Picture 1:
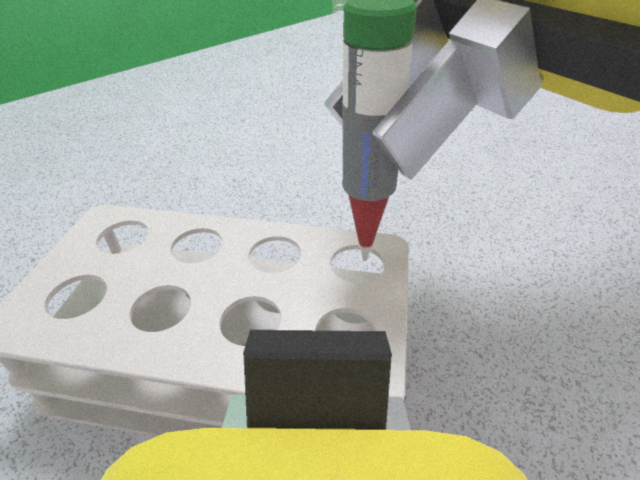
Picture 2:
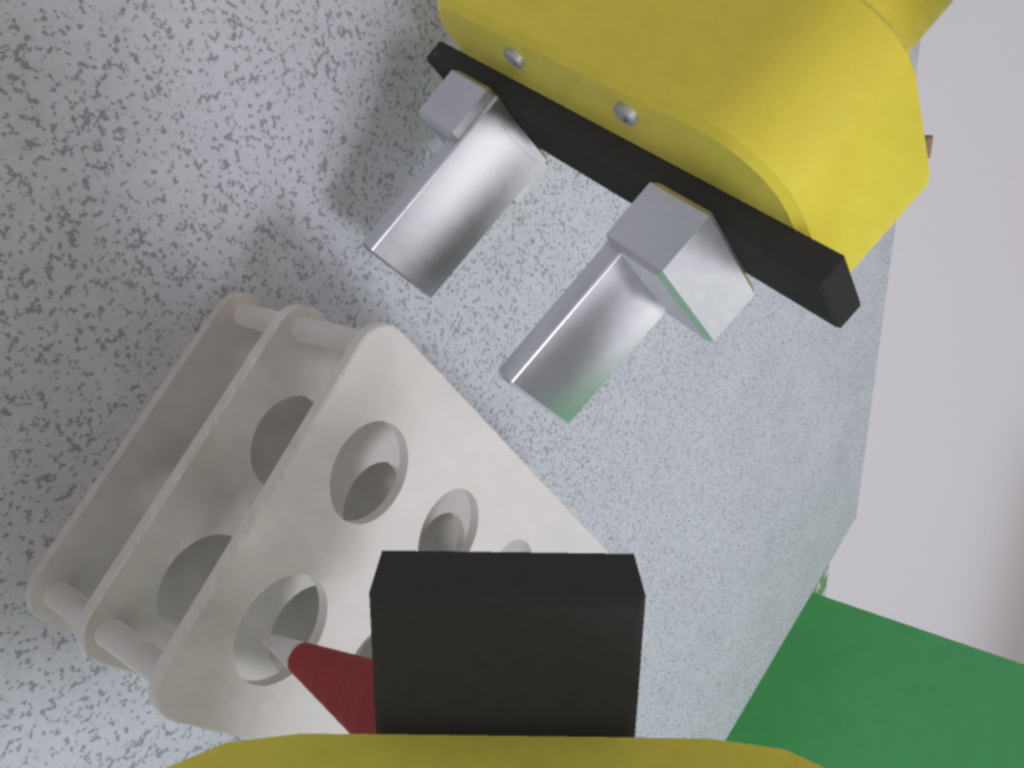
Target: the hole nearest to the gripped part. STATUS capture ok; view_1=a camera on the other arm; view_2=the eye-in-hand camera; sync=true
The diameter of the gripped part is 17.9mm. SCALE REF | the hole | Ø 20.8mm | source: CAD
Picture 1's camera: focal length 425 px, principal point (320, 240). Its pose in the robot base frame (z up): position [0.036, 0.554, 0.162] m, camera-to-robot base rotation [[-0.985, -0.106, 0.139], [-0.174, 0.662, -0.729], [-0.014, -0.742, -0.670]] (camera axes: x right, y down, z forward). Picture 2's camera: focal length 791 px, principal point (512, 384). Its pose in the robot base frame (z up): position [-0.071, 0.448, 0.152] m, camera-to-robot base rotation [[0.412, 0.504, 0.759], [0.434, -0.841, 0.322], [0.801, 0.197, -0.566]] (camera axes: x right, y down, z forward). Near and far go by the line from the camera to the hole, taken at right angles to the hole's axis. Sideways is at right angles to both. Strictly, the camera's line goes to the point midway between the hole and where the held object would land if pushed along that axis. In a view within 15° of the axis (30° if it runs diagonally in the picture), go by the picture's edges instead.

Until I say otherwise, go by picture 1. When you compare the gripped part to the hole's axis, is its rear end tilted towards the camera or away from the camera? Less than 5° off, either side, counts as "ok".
ok

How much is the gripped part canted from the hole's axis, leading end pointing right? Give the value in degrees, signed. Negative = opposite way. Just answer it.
1

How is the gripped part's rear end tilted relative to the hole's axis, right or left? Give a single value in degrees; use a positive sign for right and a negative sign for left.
-1

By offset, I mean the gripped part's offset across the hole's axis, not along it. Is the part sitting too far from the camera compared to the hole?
Yes

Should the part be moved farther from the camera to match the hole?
No
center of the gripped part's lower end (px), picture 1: (364, 259)
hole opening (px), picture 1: (357, 263)
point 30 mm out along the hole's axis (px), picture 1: (361, 200)
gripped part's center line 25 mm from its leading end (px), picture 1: (367, 208)
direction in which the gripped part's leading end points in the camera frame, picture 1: [0.03, 0.73, 0.68]
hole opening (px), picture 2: (283, 629)
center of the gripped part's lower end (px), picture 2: (267, 638)
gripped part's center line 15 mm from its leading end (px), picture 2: (324, 671)
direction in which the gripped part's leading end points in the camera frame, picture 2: [-0.81, -0.19, 0.55]
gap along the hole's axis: 0 mm
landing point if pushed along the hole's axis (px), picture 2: (266, 638)
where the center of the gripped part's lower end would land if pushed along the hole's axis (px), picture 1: (364, 259)

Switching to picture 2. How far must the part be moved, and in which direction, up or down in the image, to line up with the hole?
3 mm up

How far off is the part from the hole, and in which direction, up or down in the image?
3 mm down
